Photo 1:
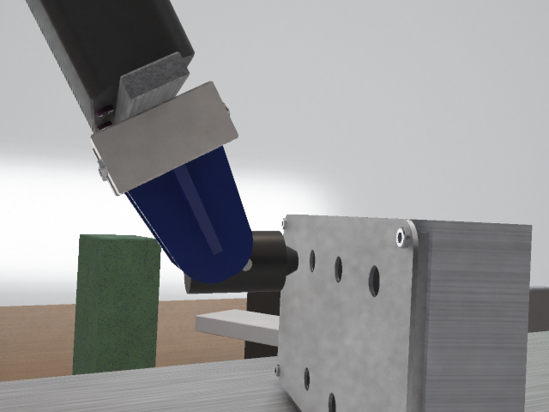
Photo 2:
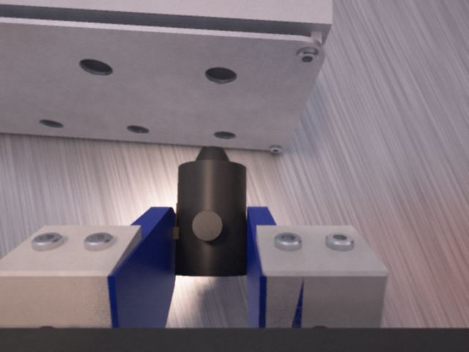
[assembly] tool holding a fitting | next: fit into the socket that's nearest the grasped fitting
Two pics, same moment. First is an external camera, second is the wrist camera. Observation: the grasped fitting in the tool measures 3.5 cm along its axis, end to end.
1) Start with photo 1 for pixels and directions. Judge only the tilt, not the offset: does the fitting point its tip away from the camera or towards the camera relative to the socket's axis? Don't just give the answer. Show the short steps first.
If it were straight, the fitting would be seen about 77° from end-on
It's seen about 73° from end-on
Its back end leans 77 - 73 = 4° towards the camera, so its tip points away from the camera
Answer: away
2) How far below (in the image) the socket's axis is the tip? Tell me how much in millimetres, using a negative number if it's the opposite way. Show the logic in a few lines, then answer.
Tip at (295, 260), socket at (373, 281)
Gap along the axis ≈ 26.9 mm
Pushed straight in, it lands at (374, 263)
Its miss has a component of 18.2 px up in the image
Scale that way ≈ 3.04 px/mm
Offset = 18.2 / 3.04 = 6.0 mm
Answer: -6.0
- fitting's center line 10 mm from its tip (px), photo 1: (265, 261)
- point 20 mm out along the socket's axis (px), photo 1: (315, 279)
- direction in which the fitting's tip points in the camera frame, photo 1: [0.97, 0.01, 0.26]
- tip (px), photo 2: (212, 149)
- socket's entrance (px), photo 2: (220, 76)
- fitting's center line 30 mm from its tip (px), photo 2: (211, 255)
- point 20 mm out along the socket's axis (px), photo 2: (215, 134)
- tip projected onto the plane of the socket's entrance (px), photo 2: (220, 66)
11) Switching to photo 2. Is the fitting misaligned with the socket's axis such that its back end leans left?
no
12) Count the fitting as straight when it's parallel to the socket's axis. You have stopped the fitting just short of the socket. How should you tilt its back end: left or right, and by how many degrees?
Left, 4°
